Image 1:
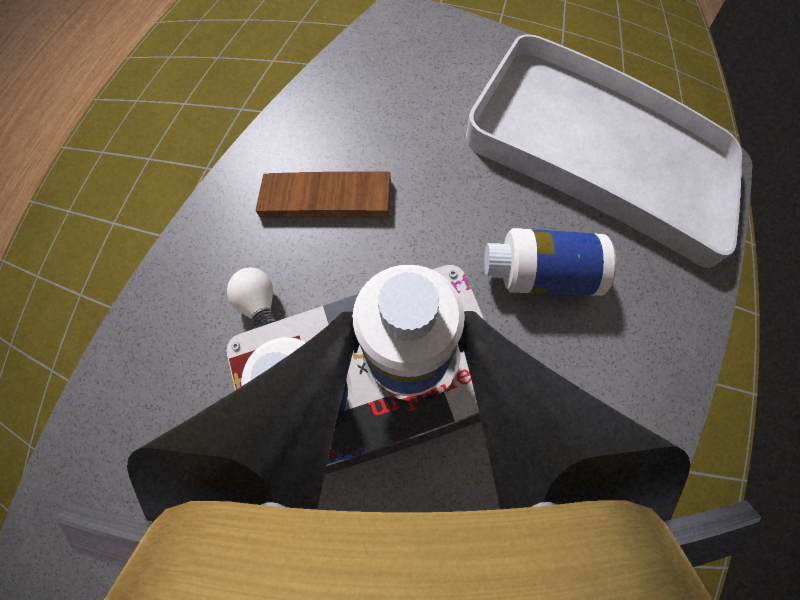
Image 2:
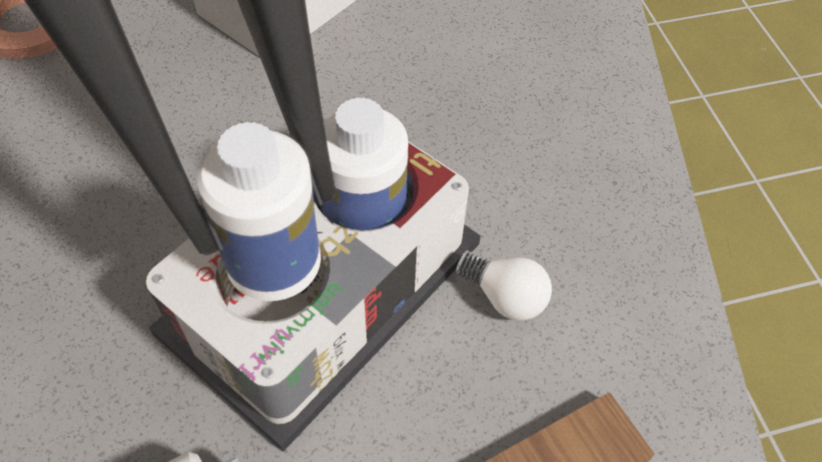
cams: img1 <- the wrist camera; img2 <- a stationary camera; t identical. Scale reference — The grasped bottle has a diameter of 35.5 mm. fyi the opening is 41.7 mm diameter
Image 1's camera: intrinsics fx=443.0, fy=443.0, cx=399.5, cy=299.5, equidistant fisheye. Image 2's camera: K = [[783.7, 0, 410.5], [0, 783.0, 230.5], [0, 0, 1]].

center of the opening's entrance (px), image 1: (414, 354)
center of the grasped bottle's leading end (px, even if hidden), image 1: (408, 356)
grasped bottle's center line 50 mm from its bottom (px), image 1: (408, 322)
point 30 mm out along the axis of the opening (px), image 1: (415, 337)
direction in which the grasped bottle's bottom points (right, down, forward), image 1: [0.02, 0.35, 0.94]
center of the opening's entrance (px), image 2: (269, 270)
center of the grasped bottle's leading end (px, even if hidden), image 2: (273, 261)
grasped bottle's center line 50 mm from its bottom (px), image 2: (256, 184)
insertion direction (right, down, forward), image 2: [-0.02, 0.55, 0.83]
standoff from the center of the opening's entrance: 1.7 mm
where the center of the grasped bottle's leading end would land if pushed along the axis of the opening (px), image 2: (274, 263)
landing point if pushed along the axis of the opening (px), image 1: (408, 357)

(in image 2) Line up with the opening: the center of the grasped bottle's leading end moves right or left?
left

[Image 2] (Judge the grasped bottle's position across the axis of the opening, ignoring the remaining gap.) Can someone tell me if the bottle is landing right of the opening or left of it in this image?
It's landing right of it.

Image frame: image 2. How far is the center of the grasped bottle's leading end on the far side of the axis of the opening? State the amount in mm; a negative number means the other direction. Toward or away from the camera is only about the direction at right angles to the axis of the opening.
+2.2

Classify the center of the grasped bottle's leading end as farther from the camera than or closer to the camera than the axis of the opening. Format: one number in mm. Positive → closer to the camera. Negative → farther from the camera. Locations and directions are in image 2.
-2.2

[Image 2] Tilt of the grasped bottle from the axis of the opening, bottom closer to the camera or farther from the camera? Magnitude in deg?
farther, 1 degree

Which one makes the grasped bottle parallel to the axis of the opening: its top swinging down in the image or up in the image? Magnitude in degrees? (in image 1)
down, 1 degree

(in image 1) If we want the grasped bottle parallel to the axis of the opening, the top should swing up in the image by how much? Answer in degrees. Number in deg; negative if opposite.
-1

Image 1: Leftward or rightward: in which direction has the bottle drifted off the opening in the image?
Leftward

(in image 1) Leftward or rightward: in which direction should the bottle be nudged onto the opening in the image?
Rightward
